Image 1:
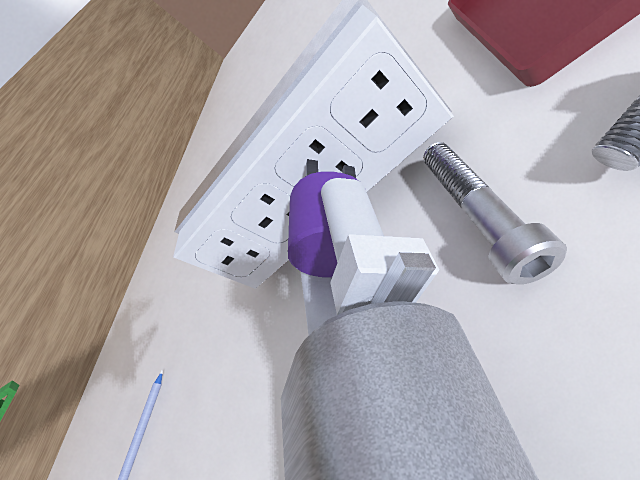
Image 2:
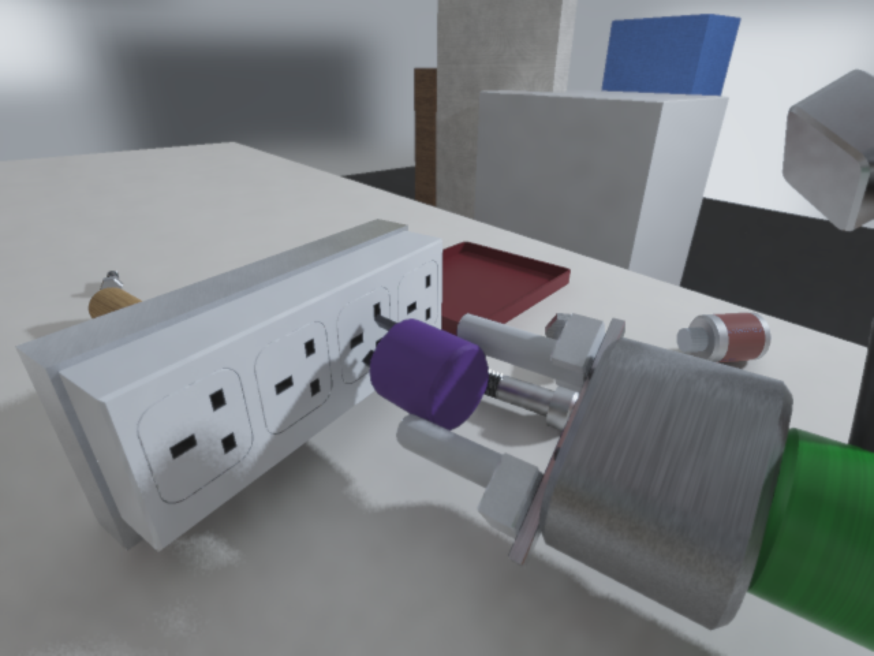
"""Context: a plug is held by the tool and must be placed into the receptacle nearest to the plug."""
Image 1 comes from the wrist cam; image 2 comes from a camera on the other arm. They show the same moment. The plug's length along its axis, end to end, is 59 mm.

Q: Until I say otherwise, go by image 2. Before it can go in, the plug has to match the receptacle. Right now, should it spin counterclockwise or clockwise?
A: clockwise
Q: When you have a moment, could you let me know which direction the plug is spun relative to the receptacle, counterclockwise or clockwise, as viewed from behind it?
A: Counterclockwise
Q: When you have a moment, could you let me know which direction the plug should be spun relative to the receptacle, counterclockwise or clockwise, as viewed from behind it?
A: Clockwise
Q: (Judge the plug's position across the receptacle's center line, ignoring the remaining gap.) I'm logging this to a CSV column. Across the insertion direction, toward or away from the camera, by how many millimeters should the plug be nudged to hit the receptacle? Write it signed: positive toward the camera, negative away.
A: 3
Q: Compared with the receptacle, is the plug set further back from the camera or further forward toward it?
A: Further back
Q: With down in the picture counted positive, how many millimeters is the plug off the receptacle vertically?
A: 3 mm
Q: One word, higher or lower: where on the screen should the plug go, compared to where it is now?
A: higher
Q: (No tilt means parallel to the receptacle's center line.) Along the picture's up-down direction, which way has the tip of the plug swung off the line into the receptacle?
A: Upward
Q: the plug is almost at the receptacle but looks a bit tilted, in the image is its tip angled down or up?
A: its tip is angled up.
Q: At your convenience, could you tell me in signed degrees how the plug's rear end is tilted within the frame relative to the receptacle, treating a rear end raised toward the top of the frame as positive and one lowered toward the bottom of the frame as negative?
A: -5°
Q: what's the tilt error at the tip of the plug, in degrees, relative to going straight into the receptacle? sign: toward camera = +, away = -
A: -7°
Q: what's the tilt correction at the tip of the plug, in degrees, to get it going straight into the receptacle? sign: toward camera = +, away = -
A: +7°
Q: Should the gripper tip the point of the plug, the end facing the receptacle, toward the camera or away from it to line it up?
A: Toward the camera
